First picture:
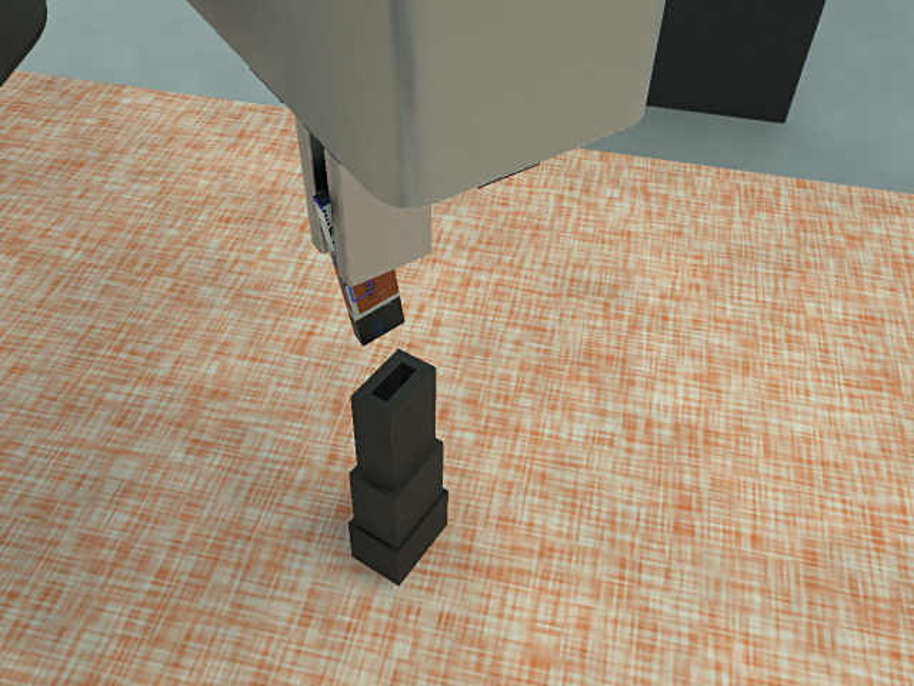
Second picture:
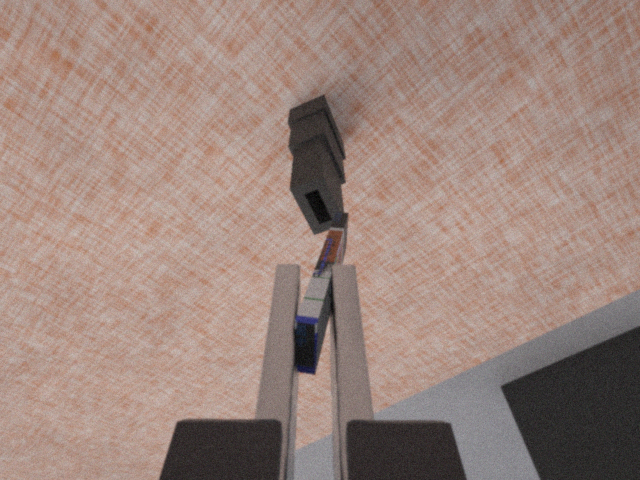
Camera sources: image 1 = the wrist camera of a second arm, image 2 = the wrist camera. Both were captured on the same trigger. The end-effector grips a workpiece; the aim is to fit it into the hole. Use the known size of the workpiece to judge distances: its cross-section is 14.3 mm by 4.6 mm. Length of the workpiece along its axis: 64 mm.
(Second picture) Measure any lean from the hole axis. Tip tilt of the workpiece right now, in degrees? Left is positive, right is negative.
-10°

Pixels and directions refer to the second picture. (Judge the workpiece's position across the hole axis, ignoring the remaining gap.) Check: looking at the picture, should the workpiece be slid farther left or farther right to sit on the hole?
Farther left

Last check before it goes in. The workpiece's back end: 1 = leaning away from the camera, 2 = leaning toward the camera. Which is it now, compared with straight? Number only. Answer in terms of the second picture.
2

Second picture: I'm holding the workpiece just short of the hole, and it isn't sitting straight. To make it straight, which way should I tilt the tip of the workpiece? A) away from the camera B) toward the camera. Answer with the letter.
B

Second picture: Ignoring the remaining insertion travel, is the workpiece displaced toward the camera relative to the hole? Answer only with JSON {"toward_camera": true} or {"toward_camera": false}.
{"toward_camera": false}

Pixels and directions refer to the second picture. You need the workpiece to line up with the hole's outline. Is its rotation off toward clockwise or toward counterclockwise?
It's off toward clockwise.
